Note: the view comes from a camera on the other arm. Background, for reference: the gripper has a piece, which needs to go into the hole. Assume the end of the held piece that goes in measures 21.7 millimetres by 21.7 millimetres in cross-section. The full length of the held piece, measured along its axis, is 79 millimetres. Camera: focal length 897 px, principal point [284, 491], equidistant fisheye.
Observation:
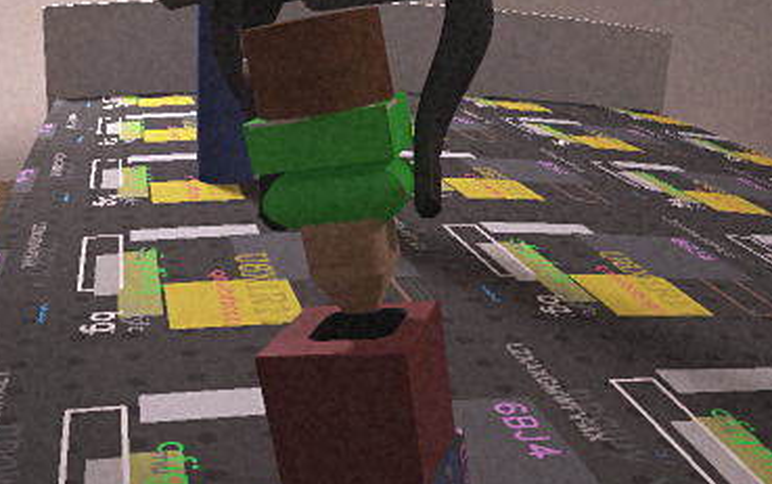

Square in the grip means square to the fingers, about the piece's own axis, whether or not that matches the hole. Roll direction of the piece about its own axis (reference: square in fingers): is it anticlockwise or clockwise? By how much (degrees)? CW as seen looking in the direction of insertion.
0 deg

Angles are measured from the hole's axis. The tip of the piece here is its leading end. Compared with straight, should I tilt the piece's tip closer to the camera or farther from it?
Closer to the camera.

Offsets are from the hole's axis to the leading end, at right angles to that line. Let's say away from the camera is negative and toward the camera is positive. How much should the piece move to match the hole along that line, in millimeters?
+5 mm

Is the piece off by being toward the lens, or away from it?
Away from the lens, 5 mm.

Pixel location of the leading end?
[363, 306]

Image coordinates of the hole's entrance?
[359, 323]

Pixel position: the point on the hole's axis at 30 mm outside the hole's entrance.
[341, 216]

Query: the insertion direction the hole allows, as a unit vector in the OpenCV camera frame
[0.18, 0.86, 0.47]

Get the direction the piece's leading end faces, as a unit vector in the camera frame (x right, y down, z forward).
[0.20, 0.84, 0.50]

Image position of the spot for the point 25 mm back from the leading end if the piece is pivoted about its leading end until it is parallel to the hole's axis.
[348, 218]

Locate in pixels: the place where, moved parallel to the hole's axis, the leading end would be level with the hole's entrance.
[365, 317]
